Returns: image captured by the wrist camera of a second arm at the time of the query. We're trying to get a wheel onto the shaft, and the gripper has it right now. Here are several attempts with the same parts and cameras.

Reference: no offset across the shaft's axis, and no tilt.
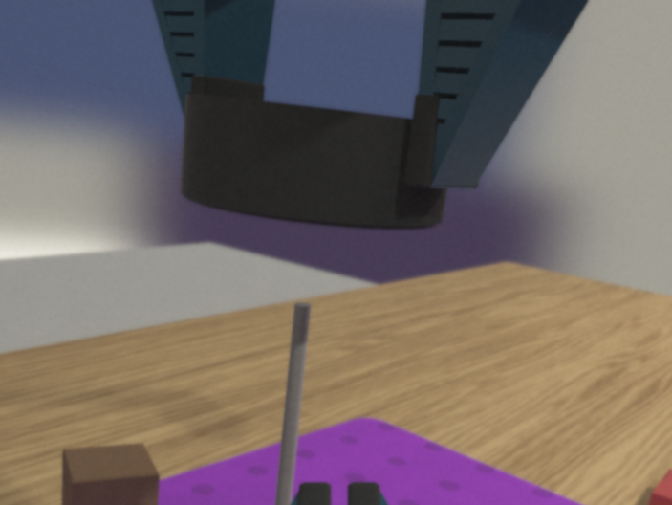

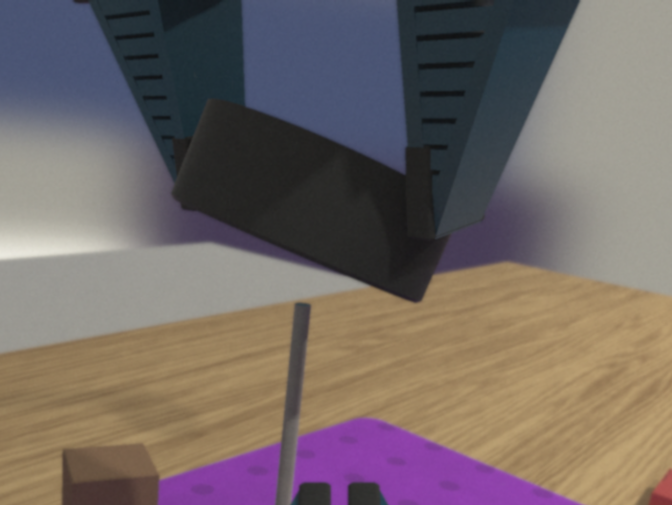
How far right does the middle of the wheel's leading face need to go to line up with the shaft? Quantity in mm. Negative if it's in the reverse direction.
+2.2
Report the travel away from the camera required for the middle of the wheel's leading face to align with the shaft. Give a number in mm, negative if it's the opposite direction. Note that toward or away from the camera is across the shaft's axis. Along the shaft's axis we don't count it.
+7.2
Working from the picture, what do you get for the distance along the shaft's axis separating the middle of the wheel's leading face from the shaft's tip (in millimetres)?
12.1 mm

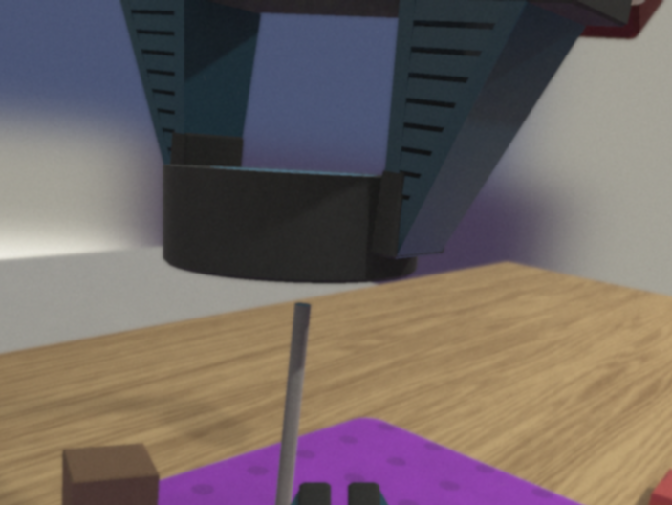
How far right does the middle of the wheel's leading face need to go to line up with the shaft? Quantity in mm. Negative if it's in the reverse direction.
+3.3
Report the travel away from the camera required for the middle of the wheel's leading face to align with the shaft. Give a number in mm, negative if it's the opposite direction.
-2.8
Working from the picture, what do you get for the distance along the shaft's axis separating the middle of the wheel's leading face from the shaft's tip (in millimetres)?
7.6 mm

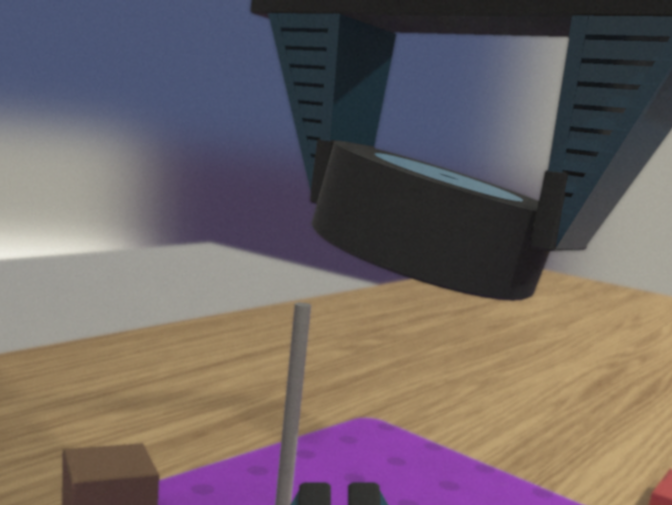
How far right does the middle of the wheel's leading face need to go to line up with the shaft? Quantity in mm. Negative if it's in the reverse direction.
-24.3
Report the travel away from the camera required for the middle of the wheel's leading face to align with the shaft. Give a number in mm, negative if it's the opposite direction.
-18.1
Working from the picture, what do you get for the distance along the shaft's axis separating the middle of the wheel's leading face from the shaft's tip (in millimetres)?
9.6 mm

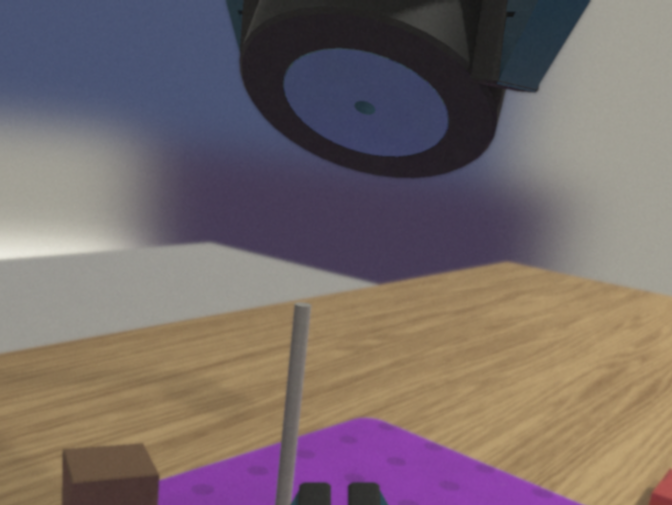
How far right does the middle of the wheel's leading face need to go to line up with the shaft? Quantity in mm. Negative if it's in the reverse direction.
-8.2
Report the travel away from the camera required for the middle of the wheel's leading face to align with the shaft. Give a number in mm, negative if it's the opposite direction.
-2.9
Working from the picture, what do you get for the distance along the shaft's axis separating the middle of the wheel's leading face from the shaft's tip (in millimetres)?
40.3 mm

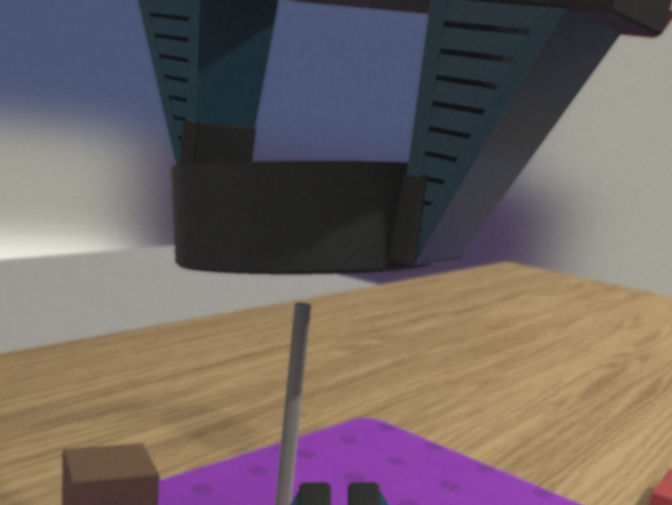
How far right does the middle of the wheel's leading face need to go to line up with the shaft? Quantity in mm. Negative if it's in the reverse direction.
+0.1
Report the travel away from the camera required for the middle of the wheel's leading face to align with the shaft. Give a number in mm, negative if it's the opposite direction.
+1.3
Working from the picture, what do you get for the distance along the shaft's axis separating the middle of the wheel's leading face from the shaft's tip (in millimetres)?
8.9 mm

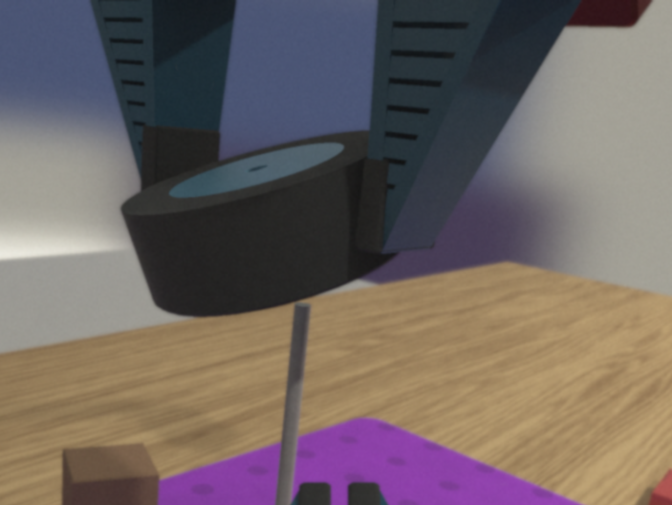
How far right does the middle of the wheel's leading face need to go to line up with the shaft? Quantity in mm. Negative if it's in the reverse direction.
+4.8
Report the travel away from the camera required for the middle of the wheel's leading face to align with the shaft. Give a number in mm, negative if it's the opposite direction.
+5.9
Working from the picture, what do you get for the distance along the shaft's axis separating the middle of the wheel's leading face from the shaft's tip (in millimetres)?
9.3 mm

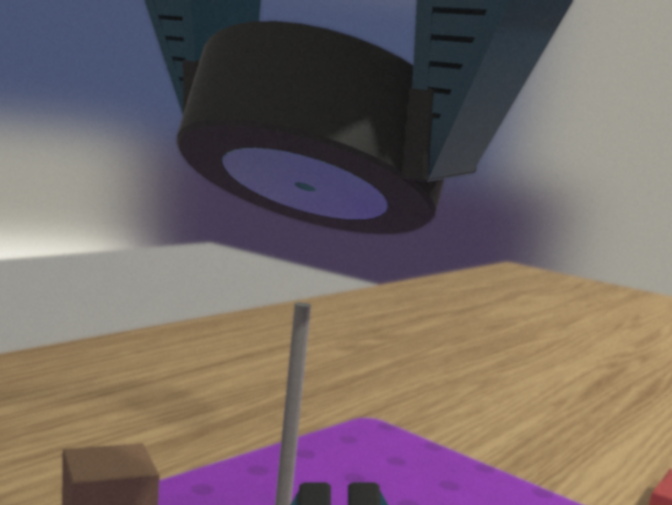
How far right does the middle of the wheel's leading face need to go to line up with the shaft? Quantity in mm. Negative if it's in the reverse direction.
+1.9
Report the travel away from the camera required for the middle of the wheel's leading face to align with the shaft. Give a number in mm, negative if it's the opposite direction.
+1.9
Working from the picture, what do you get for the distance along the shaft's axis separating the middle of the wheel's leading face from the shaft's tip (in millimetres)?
24.1 mm
